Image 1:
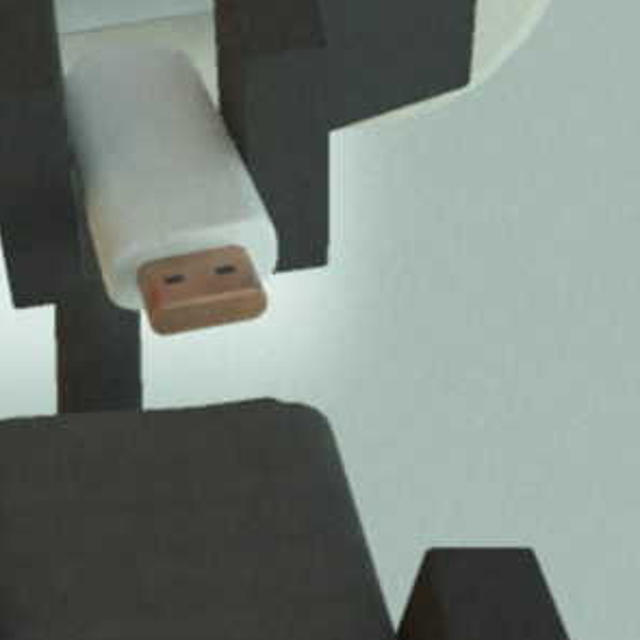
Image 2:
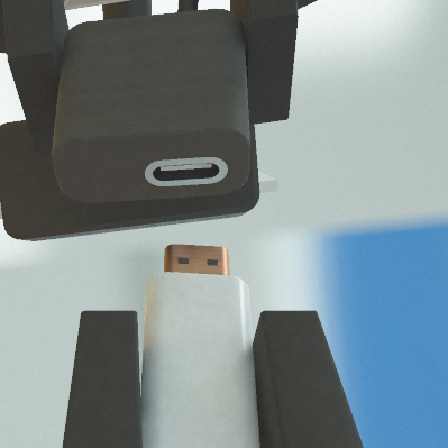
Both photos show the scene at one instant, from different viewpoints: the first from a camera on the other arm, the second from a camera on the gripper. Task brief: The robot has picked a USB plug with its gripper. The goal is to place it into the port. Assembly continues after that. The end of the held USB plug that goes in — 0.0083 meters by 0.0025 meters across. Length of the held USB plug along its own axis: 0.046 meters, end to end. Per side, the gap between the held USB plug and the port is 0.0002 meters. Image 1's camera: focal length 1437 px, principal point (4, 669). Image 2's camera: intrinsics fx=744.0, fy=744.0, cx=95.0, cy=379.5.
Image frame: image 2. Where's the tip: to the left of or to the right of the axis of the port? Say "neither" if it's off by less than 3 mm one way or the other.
neither
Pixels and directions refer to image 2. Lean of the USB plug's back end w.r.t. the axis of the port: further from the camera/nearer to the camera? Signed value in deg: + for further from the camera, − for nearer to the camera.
-11.2
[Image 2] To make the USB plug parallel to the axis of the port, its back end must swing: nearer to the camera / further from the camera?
Further
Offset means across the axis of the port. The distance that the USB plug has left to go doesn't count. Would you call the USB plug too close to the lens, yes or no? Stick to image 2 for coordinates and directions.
No
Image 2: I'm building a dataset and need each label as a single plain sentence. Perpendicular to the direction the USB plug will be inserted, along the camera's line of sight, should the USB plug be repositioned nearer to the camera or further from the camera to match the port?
It should be repositioned nearer to the camera.
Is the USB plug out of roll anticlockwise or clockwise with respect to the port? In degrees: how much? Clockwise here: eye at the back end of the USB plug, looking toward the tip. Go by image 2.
Clockwise, 8.6°
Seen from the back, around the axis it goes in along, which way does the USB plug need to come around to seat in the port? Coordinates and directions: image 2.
Counterclockwise
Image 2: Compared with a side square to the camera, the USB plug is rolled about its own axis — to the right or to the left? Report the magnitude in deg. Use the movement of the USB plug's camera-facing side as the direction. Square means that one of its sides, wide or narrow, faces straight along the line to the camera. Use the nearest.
Right, 6.9°
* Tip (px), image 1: (209, 314)
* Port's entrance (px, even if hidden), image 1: (208, 459)
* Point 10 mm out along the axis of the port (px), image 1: (184, 359)
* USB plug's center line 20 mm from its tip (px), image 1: (163, 189)
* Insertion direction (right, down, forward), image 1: [0.08, 0.80, -0.59]
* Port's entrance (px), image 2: (185, 171)
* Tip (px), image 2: (196, 251)
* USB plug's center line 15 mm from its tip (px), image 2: (197, 338)
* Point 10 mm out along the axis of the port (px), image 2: (185, 233)
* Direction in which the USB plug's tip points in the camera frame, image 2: [0.08, -0.79, 0.61]
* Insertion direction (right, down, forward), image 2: [0.05, -0.89, 0.45]
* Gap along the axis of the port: 9.5 mm
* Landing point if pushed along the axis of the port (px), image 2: (195, 194)
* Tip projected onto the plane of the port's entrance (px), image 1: (233, 409)
